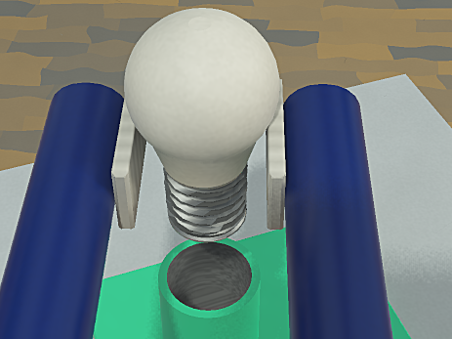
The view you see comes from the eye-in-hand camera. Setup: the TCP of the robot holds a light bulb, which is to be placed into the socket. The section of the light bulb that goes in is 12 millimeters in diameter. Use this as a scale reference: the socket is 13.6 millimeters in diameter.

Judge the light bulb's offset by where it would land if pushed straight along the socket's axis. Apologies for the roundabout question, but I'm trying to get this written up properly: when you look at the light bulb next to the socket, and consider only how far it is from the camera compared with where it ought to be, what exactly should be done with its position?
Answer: Move it farther from the camera

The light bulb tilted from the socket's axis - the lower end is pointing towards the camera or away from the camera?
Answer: Away

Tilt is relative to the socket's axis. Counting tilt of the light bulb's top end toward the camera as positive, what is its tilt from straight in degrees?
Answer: 2°
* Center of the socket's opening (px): [209, 274]
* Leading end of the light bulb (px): [207, 213]
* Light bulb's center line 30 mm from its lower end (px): [201, 54]
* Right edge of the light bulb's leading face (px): [245, 211]
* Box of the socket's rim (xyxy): [166, 242, 251, 310]
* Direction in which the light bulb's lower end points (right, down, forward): [0.00, 0.79, 0.62]
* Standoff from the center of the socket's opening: 0.0154 m
